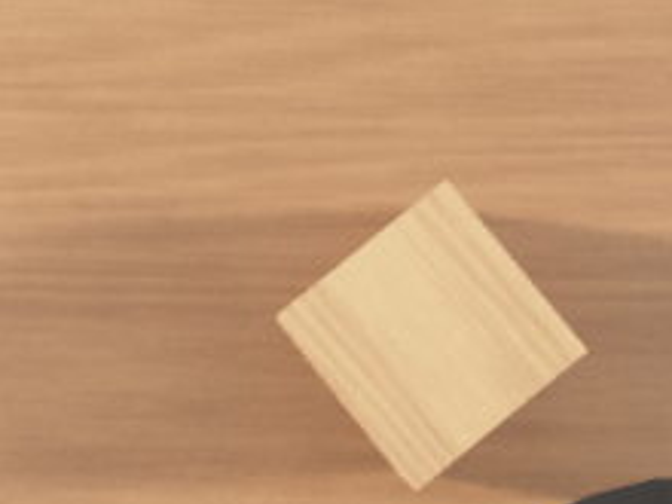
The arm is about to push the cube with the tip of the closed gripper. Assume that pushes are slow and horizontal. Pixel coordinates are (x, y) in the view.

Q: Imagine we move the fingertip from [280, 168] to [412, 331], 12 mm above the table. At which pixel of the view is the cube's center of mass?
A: [419, 335]

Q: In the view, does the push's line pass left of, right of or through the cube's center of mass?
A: Through it

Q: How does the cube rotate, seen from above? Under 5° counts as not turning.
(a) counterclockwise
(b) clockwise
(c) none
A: c
